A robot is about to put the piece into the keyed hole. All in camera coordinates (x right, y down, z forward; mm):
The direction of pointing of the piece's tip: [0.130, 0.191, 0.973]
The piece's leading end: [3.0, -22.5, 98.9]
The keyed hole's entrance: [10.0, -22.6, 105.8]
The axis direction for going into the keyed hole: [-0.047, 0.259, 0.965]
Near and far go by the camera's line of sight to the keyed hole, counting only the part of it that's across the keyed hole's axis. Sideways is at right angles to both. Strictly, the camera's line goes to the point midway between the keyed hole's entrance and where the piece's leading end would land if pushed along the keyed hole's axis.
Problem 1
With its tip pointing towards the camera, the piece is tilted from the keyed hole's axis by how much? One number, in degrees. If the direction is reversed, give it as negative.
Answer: -6
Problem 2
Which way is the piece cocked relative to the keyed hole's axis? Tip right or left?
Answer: right
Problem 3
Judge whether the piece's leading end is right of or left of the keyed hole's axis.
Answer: left
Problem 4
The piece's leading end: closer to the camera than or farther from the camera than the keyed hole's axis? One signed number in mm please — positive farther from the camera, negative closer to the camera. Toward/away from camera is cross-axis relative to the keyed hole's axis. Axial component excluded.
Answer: -3.5
